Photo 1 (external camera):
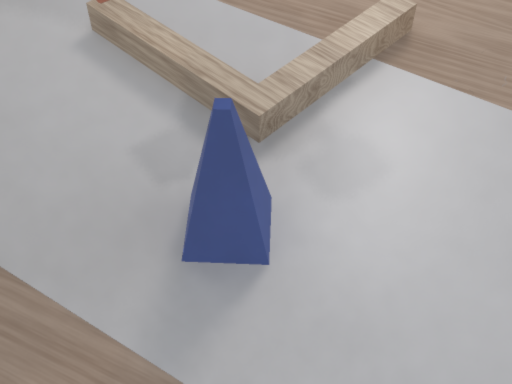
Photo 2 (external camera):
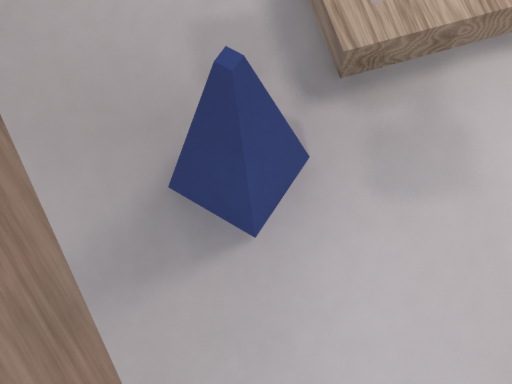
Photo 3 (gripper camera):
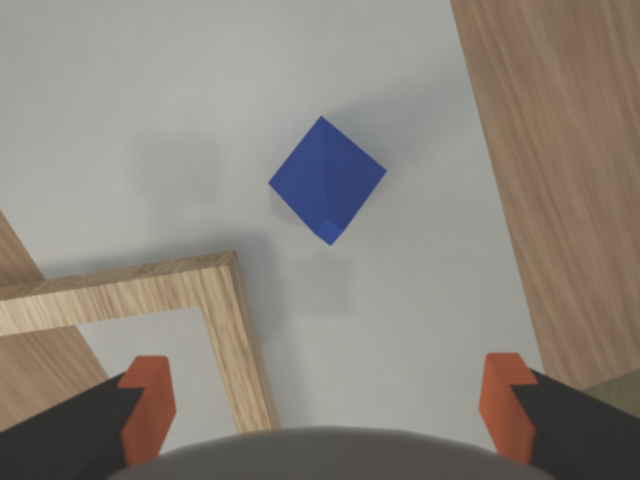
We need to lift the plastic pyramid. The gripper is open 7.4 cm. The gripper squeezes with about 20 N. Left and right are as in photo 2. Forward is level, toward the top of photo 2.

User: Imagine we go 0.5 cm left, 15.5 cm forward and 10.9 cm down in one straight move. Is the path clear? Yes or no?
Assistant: Yes
